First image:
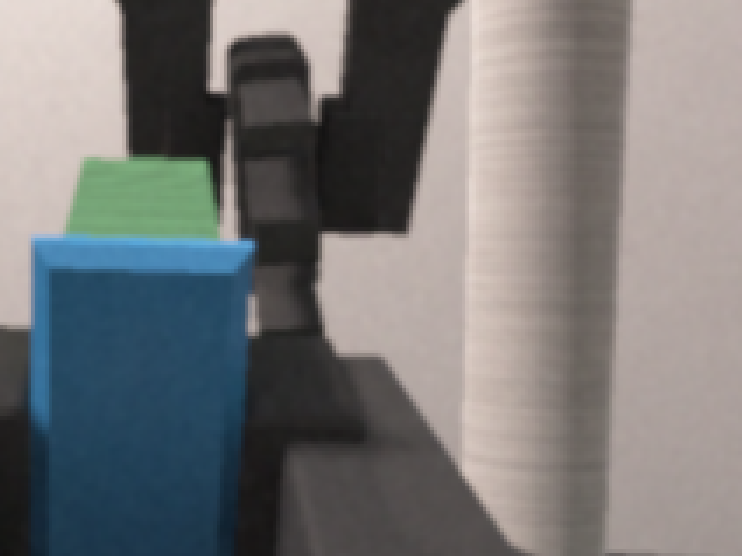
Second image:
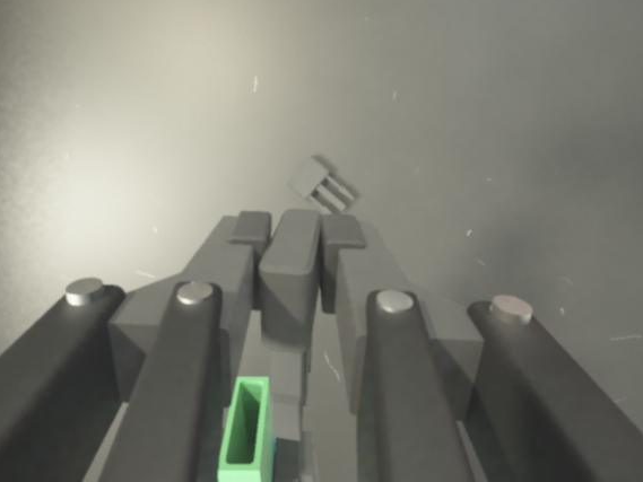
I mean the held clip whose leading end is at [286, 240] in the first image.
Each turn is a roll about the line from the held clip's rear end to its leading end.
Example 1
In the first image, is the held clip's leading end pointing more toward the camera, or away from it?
Toward
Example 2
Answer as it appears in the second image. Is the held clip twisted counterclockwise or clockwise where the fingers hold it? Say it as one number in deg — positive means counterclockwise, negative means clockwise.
-7
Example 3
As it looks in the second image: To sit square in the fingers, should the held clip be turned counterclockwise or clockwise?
Counterclockwise
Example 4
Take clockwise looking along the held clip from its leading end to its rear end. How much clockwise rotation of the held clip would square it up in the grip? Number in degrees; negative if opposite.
7
